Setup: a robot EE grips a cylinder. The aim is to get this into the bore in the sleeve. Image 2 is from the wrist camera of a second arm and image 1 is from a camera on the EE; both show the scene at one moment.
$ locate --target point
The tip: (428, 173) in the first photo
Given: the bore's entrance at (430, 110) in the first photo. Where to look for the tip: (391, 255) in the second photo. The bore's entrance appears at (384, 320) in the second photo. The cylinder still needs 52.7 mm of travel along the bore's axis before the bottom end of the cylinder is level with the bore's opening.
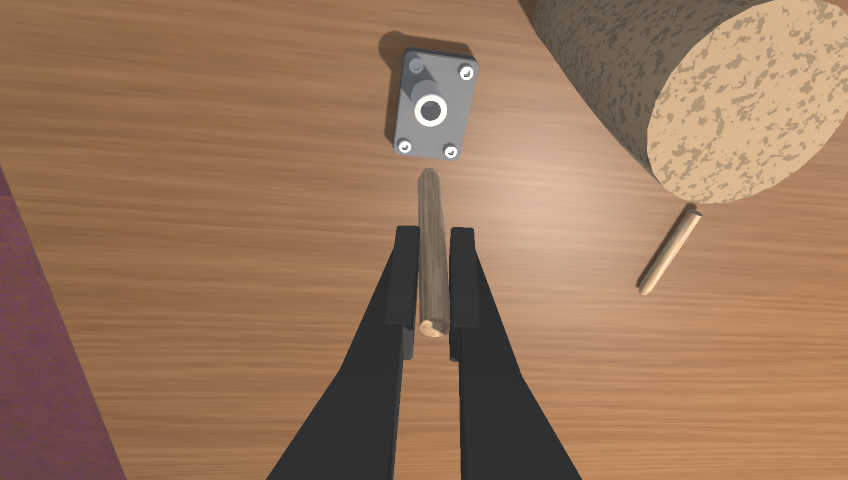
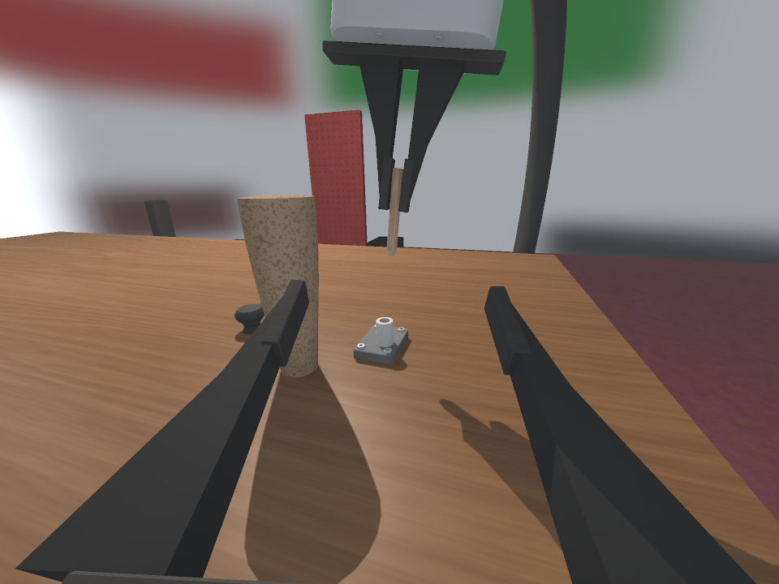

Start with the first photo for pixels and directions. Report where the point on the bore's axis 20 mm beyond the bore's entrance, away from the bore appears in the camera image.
(435, 128)
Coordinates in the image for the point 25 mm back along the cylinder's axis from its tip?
(431, 223)
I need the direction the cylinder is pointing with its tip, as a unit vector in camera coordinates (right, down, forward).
[-0.02, -0.69, 0.72]
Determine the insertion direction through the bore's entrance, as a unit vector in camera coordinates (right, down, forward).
[-0.09, -0.57, 0.82]
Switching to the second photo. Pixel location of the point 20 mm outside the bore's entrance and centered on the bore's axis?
(384, 297)
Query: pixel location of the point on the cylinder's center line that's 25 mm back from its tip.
(393, 221)
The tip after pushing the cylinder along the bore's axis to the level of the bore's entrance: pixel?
(392, 319)
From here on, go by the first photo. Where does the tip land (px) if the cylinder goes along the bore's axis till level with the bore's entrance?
(417, 117)
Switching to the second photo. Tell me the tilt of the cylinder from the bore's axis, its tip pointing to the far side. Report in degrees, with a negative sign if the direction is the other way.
-8
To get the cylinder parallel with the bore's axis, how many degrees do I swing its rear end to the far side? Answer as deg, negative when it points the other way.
-8
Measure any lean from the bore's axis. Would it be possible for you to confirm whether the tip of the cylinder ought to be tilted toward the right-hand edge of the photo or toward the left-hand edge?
It ought to be tilted toward the right-hand edge.
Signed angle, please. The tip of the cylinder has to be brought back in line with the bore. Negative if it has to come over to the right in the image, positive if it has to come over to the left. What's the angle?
-5°
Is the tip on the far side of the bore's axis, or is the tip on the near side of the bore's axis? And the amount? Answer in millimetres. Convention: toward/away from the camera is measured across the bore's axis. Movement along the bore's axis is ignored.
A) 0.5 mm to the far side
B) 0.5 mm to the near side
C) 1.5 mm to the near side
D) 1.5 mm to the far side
D
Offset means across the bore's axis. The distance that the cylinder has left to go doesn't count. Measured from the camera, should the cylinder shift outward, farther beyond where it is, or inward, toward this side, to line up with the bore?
Inward
